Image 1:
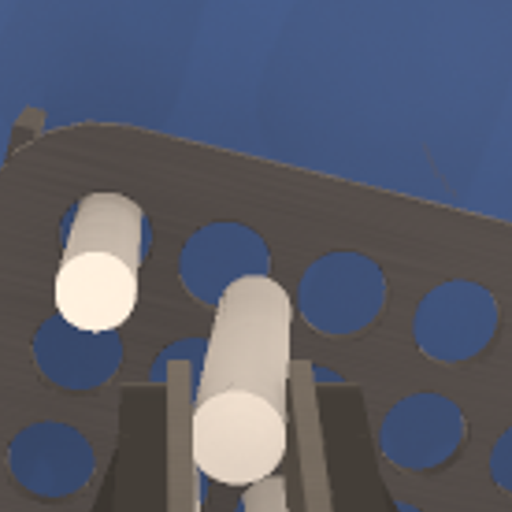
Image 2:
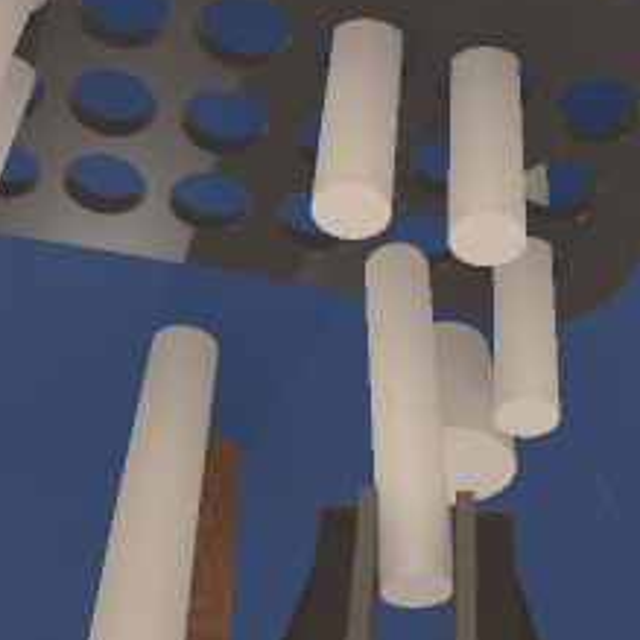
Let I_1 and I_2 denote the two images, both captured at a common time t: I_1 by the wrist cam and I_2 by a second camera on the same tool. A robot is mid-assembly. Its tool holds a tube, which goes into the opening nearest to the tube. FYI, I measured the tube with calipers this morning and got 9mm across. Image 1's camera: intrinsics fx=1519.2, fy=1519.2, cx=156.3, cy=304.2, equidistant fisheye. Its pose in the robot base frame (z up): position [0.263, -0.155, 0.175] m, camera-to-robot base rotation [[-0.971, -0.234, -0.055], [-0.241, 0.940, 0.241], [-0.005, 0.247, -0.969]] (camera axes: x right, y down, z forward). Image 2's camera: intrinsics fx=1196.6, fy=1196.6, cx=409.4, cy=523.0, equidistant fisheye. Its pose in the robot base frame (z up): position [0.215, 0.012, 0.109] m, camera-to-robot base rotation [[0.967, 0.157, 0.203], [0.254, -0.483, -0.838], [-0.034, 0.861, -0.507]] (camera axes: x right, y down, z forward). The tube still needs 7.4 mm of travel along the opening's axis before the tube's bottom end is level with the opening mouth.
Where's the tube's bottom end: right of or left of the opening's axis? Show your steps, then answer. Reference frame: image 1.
Tip at (254, 309), opening at (225, 267)
Gap along the axis ≈ 7.4 mm
Pushed straight in, it lands at (251, 295)
Its miss has a component of 26.6 px right
Scale that way ≈ 7.73 px/mm
Offset = 26.6 / 7.73 = 3.4 mm
=> Right
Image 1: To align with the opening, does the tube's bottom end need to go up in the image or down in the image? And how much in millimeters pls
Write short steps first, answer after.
Tip at (254, 309), opening at (225, 267)
Gap along the axis ≈ 7.4 mm
Pushed straight in, it lands at (251, 295)
Its miss has a component of 27.3 px down in the image
Scale that way ≈ 7.53 px/mm
Offset = 27.3 / 7.53 = 3.6 mm
=> 3.6 mm up
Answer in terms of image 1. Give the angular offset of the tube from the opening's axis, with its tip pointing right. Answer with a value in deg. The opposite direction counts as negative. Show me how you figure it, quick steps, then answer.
Tip at (254, 309)
50 mm back along its center line: (238, 431)
If it were straight, that would be at (285, 443)
The difference has a component of 47.5 px left
At about 10.71 px/mm, that's 47.5 / 10.71 = 4.4 mm
Its back end leans asin(4.4 / 50) = 5° that way, so its tip points right
=> 5
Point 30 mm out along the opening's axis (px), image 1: (235, 328)
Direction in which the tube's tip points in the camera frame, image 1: [0.09, -0.22, 0.97]
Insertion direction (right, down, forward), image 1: [0.00, -0.25, 0.97]
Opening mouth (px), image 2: (421, 243)
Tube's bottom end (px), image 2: (396, 262)
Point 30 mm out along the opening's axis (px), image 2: (415, 405)
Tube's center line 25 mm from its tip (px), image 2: (405, 405)
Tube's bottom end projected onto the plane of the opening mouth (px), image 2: (398, 225)
